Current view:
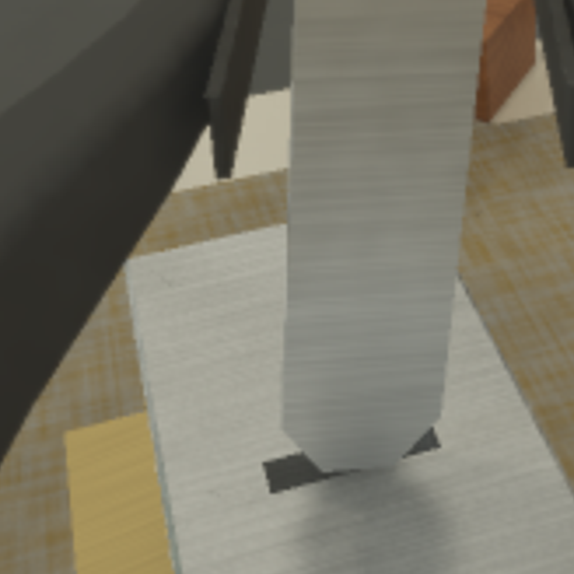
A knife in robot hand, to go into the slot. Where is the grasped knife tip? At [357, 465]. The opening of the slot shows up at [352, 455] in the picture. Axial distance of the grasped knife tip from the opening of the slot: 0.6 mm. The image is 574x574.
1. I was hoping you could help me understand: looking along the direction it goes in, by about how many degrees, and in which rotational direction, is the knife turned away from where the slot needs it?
8° clockwise
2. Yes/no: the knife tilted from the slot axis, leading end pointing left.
yes
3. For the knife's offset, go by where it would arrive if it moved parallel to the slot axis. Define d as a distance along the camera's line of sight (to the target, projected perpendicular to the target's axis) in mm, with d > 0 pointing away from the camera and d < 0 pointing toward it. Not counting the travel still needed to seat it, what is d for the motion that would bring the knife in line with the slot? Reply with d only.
2
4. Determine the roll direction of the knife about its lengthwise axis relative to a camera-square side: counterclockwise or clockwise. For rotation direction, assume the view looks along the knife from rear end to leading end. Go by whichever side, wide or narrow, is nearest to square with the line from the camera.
counterclockwise
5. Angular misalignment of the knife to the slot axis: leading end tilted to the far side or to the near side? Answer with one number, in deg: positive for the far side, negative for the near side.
5
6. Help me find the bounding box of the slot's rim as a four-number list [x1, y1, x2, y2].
[262, 418, 441, 494]
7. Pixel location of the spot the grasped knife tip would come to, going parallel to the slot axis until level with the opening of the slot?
[358, 469]
